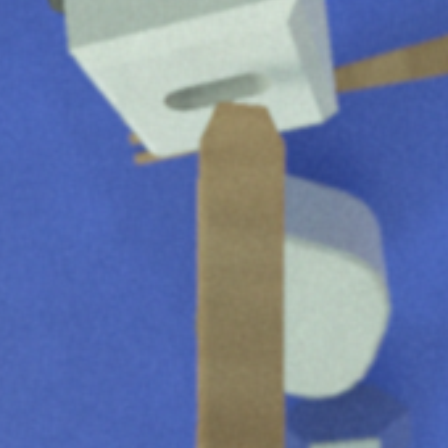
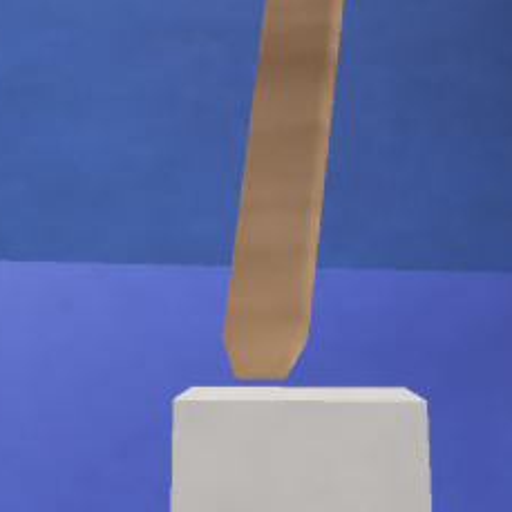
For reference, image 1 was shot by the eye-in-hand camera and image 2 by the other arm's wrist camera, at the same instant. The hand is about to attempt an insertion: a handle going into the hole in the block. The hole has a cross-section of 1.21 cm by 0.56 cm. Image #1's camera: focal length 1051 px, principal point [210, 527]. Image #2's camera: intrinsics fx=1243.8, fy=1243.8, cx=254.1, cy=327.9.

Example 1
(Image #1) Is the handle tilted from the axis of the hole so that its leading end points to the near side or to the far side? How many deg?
Near side, 1.3°

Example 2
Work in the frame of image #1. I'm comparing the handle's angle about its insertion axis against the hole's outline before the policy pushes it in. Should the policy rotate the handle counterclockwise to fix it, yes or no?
Yes.

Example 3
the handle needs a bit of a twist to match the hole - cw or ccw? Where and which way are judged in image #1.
ccw

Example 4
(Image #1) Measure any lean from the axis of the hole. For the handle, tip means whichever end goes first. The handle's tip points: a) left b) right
b

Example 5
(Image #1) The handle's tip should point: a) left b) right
a

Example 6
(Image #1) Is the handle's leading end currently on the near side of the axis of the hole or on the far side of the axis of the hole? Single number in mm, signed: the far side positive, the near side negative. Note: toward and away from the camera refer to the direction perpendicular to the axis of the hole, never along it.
-3

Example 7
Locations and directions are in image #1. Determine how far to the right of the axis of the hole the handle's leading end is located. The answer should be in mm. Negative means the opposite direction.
3

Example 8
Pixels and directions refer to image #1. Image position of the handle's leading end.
[242, 106]

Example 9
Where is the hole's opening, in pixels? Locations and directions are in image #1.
[217, 92]

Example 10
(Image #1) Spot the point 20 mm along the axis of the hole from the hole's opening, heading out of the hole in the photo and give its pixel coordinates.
[236, 271]

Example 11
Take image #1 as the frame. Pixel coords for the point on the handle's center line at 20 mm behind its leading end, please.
[241, 292]

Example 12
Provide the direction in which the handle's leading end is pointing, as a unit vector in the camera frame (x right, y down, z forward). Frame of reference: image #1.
[0.00, -1.00, 0.04]

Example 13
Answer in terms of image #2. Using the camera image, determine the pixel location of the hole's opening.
[288, 413]

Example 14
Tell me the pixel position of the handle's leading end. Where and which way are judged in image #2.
[260, 376]

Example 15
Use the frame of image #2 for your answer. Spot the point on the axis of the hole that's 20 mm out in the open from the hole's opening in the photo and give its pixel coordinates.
[286, 232]

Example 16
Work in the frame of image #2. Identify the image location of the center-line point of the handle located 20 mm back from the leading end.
[281, 196]

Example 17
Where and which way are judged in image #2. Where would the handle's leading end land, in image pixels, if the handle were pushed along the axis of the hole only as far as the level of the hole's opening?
[260, 408]

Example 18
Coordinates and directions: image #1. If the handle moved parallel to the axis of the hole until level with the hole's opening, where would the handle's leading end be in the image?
[238, 76]

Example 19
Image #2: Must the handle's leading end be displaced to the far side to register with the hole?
Yes

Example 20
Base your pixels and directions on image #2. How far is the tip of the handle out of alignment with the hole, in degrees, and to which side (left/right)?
6.6 degrees, left

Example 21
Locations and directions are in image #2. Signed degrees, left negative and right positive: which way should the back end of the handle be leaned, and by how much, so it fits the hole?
-6.6°
